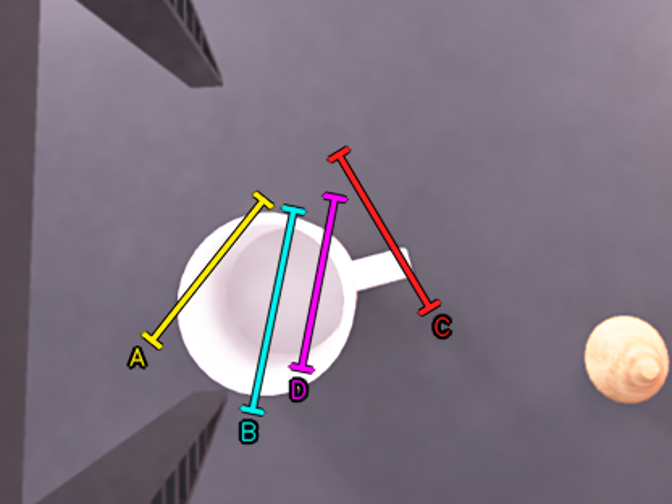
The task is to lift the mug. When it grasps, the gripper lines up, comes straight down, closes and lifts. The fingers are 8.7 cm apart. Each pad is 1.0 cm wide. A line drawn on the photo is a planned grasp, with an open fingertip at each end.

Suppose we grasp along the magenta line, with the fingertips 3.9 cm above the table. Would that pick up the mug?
No.
